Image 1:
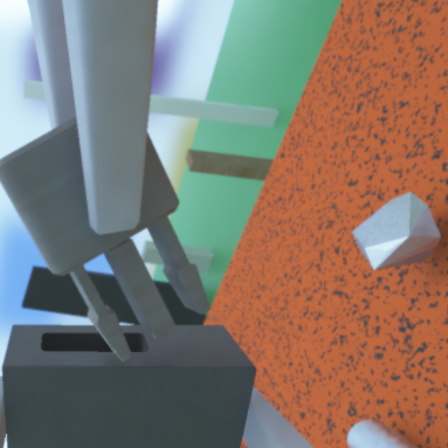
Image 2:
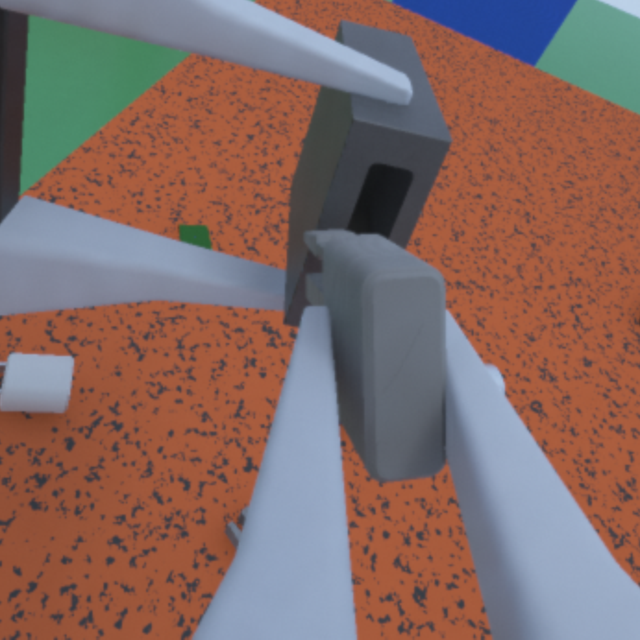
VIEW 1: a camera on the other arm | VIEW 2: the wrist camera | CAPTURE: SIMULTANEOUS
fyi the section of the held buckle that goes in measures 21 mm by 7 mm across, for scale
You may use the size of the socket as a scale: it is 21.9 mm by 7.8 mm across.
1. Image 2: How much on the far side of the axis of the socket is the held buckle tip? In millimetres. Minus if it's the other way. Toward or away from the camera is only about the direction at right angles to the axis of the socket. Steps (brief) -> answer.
Image 2: leading end at [325, 283], socket at [373, 217]
Image 1: leading end at [159, 329], socket at [93, 341]
Let g be the gap along the axis, d the offset away from image 2's camera, and s the offset to the right in image 2
s ≈ -9.4 mm
In image 2 it looks 10.4 mm out along the axis: 0.59 g + 0.81 d + 0.06 s = 10.4
In image 1 it looks 2.8 mm out along the axis: 0.87 g + 0.21 d + 0.45 s = 2.8
Solving: g = 5.8 mm, d = 9.3 mm
Answer: 9.3

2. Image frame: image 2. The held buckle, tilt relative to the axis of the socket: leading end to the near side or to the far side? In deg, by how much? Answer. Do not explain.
25° to the far side

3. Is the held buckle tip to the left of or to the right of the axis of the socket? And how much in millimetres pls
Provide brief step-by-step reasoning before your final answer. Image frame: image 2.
Leading end at [325, 283], socket at [373, 217]
Gap along the axis ≈ 6.0 mm
Pushed straight in, it lands at [324, 261]
Its miss has a component of 52.8 px left
Scale that way ≈ 5.59 px/mm
Offset = 52.8 / 5.59 = 9.4 mm
Answer: 9.4 mm left

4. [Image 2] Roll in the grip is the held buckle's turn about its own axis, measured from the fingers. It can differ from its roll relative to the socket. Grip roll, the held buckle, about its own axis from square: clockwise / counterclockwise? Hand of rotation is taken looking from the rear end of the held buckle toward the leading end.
Counterclockwise

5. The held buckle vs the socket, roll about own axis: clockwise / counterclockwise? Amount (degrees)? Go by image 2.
14° counterclockwise

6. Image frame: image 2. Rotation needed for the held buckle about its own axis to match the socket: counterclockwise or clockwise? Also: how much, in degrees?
14° clockwise

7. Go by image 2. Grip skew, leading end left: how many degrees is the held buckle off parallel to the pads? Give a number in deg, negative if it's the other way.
10

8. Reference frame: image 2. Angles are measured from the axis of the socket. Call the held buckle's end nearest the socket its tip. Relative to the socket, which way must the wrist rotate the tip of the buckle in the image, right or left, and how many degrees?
Right, 15 degrees

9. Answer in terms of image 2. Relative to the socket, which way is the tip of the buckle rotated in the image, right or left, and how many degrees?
Left, 15 degrees
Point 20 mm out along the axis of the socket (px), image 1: [96, 249]
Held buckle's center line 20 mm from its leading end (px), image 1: [112, 237]
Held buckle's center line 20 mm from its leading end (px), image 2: [357, 319]
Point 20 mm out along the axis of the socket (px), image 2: [385, 296]
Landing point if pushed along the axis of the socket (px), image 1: [156, 356]
